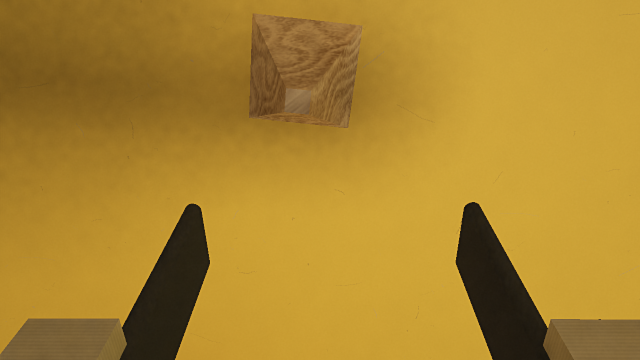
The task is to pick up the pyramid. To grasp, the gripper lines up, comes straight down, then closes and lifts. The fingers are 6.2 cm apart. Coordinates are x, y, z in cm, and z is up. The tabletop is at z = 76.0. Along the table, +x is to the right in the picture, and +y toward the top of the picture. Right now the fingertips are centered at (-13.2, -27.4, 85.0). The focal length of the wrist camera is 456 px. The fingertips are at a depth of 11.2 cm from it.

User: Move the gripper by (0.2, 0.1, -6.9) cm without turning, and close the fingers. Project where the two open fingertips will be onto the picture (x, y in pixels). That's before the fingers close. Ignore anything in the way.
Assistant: (254, 128) and (419, 126)

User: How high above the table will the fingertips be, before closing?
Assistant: 2.1 cm

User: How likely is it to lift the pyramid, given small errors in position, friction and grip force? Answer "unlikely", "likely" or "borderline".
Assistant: borderline
